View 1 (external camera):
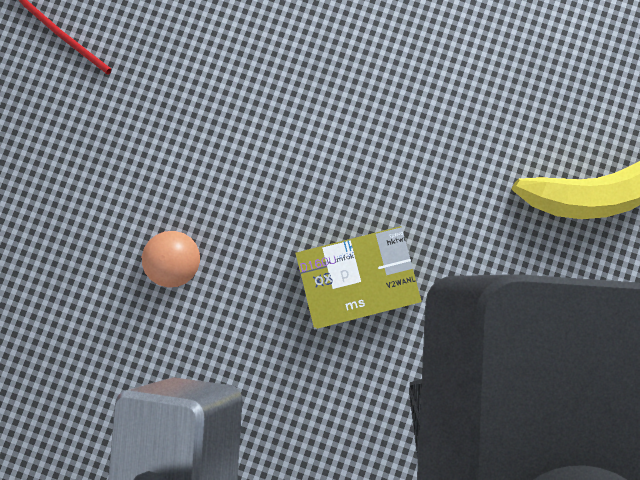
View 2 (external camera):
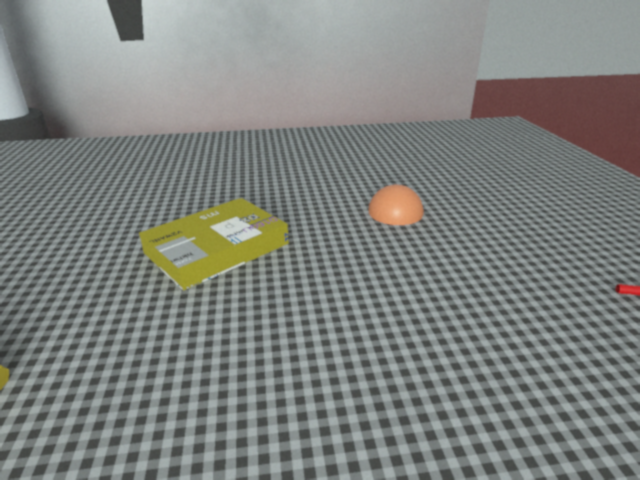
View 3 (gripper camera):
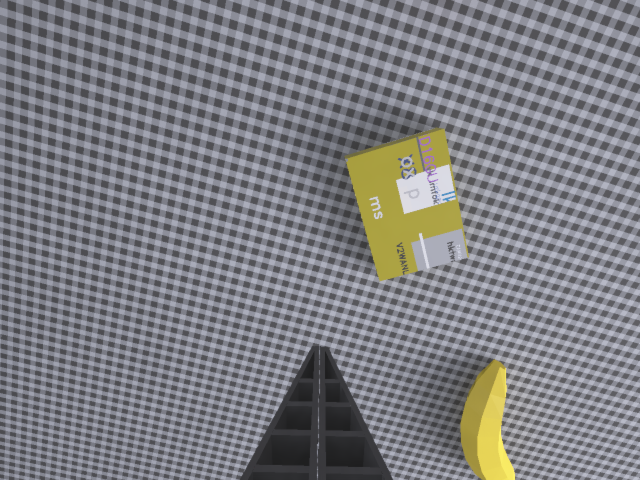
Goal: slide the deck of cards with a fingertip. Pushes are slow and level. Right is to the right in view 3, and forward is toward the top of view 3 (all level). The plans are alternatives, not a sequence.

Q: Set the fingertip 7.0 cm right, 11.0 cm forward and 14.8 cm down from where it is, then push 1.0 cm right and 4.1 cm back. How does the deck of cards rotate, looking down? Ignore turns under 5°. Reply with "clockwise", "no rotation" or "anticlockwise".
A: clockwise

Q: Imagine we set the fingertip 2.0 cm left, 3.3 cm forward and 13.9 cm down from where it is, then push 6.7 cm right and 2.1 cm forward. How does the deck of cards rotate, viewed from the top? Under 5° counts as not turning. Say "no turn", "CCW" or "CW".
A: CW

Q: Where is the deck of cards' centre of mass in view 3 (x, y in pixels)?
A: (407, 207)

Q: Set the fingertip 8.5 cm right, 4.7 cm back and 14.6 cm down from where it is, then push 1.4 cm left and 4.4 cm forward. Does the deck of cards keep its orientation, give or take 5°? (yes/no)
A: yes

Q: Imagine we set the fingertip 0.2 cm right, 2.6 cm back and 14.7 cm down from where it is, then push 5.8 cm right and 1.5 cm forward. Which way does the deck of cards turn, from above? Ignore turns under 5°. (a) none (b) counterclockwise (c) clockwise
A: b

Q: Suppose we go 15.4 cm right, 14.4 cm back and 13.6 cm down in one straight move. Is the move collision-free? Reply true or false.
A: false

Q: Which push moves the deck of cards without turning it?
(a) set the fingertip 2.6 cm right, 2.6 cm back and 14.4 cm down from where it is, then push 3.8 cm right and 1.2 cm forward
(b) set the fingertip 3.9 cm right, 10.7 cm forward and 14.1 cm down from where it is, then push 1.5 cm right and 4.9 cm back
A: (b)

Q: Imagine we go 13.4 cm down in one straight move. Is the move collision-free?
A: Yes.

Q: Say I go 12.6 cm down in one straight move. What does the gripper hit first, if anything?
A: Nothing

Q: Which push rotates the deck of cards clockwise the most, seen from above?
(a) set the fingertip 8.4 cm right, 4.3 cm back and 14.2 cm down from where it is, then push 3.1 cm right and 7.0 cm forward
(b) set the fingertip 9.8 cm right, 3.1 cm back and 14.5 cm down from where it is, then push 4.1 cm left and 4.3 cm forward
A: (b)
